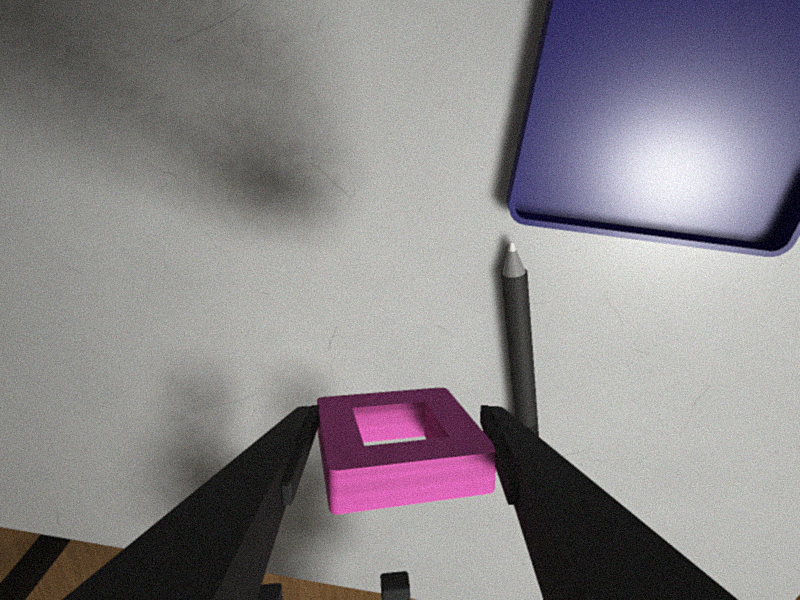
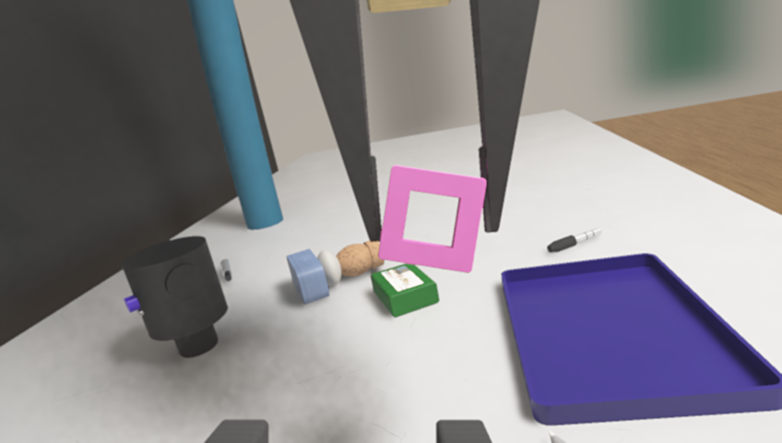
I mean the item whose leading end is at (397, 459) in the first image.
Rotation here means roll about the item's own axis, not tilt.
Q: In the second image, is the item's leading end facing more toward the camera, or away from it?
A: Toward
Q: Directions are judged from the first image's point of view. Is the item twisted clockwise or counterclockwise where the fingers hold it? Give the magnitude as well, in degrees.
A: 13.3° counterclockwise
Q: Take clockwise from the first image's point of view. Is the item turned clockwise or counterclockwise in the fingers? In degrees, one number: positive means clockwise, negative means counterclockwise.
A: -13.3
